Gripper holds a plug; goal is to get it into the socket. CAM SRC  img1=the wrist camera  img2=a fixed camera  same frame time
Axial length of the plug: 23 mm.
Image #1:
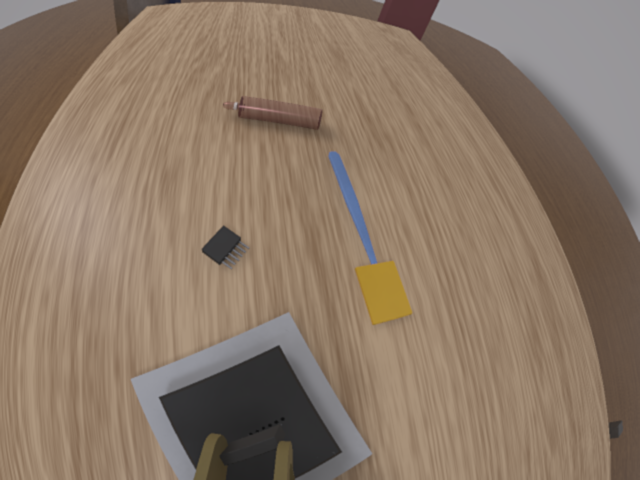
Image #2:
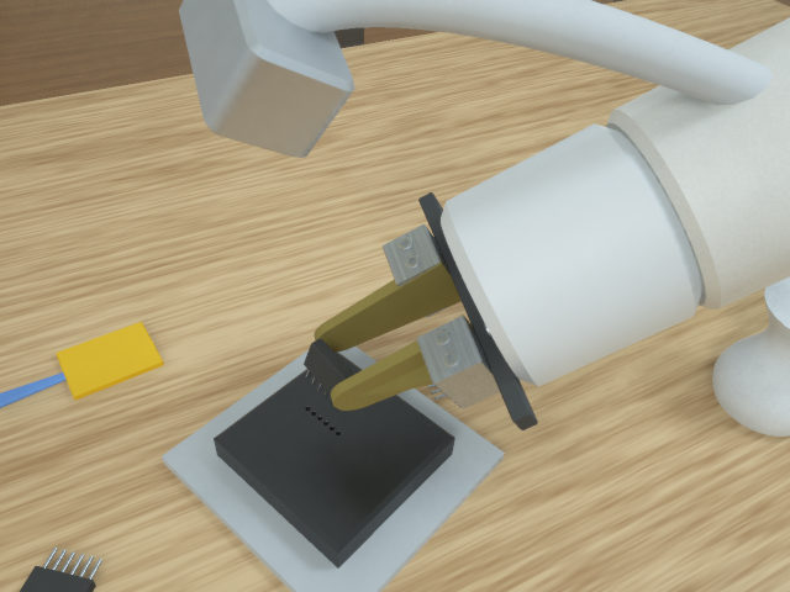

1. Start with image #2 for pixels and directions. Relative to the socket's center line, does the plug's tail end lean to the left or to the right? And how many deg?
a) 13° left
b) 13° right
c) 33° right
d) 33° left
b

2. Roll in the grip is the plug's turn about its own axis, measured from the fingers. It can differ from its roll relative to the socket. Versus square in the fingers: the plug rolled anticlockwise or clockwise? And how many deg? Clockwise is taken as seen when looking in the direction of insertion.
27° anticlockwise

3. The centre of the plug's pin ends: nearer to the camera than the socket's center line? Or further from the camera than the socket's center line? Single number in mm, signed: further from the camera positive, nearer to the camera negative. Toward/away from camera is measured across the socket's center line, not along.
-3

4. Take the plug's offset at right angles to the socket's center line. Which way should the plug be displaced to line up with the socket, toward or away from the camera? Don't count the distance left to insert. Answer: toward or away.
away

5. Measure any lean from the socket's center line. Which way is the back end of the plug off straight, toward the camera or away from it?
Toward the camera, by 10°.

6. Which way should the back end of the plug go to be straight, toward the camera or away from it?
Away from the camera, by 10°.

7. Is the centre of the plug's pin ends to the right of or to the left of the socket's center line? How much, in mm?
0 mm
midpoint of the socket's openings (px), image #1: x=266, y=427
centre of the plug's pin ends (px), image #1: x=261, y=432
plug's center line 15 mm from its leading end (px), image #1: x=253, y=444
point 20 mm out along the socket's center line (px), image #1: x=269, y=433
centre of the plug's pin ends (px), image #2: x=322, y=393
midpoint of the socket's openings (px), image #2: x=322, y=420
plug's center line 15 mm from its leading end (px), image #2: x=331, y=373
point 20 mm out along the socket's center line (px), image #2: x=321, y=389
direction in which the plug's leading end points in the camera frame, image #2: [-0.29, 0.59, 0.75]
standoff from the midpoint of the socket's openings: 22 mm
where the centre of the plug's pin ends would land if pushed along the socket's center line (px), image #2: x=323, y=427
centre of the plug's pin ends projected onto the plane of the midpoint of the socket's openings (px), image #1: x=259, y=425

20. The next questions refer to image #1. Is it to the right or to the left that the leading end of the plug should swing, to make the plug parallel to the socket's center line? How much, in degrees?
12° left

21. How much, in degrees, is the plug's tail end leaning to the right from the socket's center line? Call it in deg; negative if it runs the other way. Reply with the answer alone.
-12
